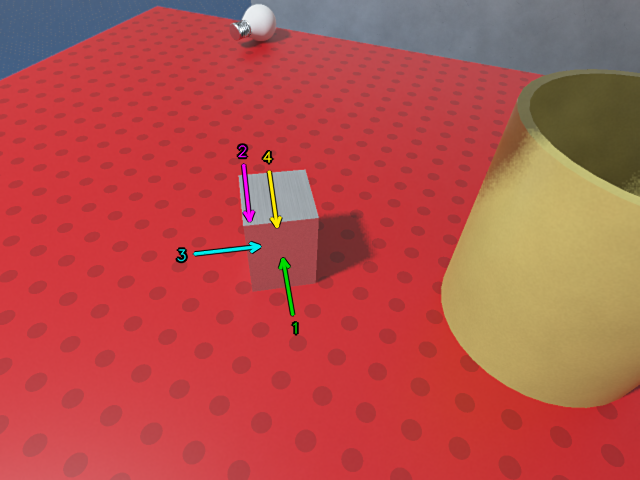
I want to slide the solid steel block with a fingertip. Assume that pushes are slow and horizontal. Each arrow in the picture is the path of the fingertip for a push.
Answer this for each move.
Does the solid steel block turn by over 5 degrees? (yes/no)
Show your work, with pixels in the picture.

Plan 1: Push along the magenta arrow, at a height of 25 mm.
Center of mass: [278, 231]
Path: [243, 165] to [249, 220]
Looking along the push, its line passes 12 mm right of the center of mass.
Pushing on the right turns it counterclockwise.
Answer: yes
